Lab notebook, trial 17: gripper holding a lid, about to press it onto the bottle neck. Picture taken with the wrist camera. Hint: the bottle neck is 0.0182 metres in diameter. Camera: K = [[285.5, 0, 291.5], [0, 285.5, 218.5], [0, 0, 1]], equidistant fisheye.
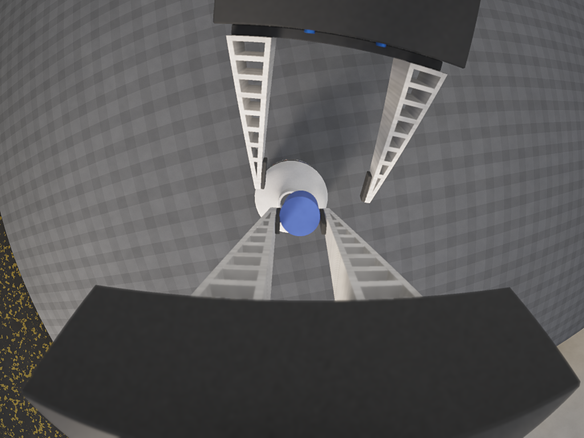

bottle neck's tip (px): (291, 204)
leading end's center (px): (300, 207)
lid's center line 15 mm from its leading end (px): (300, 212)
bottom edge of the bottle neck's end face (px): (291, 217)
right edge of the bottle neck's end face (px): (305, 204)
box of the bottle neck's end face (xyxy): [277, 190, 305, 217]
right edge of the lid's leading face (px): (318, 207)
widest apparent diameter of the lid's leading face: 35 px
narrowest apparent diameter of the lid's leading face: 34 px
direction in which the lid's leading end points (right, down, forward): [0.06, -0.23, 0.97]
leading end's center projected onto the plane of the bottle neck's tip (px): (300, 204)
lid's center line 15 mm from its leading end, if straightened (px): (301, 213)
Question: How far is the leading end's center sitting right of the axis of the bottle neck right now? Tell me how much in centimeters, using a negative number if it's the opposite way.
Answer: 0.6
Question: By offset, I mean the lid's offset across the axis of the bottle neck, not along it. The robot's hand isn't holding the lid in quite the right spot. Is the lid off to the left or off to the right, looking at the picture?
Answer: It's off to the right.
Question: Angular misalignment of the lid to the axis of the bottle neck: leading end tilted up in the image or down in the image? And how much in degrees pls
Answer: 1° down
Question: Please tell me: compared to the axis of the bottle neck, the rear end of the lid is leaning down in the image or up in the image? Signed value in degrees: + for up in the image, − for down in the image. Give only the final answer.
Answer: 1
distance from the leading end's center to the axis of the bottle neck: 0.6 cm
